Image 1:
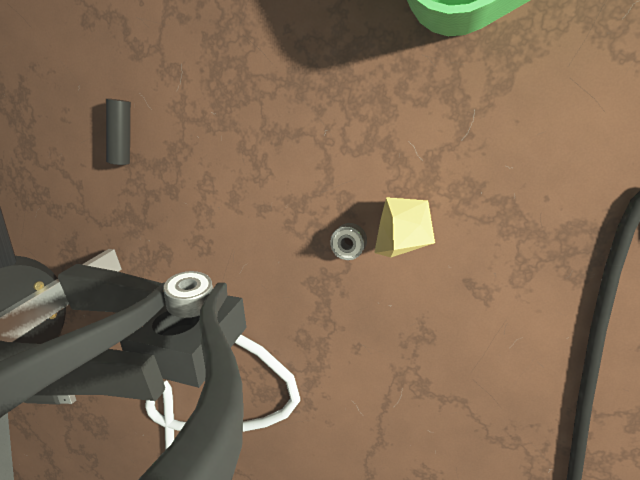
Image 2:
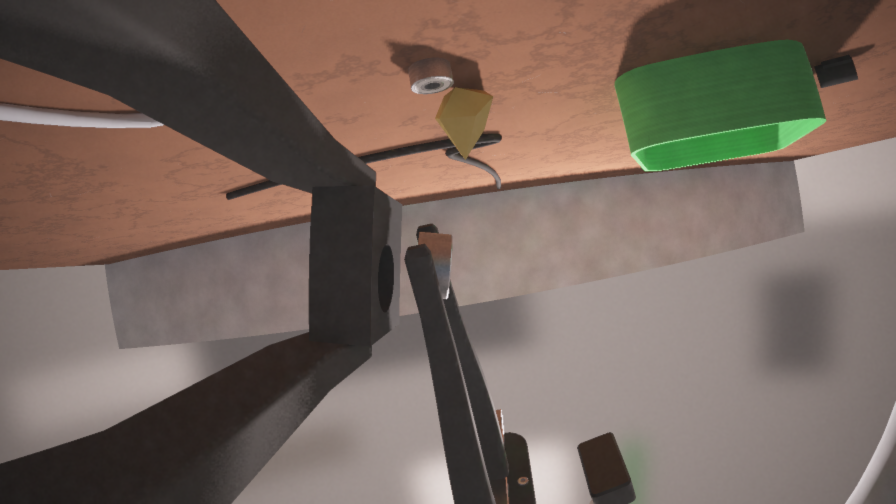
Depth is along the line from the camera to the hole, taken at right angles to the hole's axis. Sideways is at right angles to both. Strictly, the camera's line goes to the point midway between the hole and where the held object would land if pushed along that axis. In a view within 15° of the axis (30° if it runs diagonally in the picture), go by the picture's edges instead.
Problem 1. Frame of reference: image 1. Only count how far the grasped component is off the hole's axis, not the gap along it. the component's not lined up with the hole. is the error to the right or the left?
to the right
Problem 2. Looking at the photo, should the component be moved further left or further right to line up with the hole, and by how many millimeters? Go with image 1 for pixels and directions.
Further left, 7 mm
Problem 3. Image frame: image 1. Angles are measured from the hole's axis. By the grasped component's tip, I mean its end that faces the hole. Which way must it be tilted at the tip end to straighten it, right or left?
right
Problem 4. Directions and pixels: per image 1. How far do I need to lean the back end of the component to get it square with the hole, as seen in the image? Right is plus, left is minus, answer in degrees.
-3°
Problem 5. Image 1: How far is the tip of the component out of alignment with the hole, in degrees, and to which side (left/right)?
3 degrees, left
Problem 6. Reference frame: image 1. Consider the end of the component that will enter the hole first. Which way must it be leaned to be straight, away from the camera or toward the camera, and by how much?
Toward the camera, 7°
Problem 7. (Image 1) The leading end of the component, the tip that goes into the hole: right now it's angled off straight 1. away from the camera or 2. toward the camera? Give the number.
1
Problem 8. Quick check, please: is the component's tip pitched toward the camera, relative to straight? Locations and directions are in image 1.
No
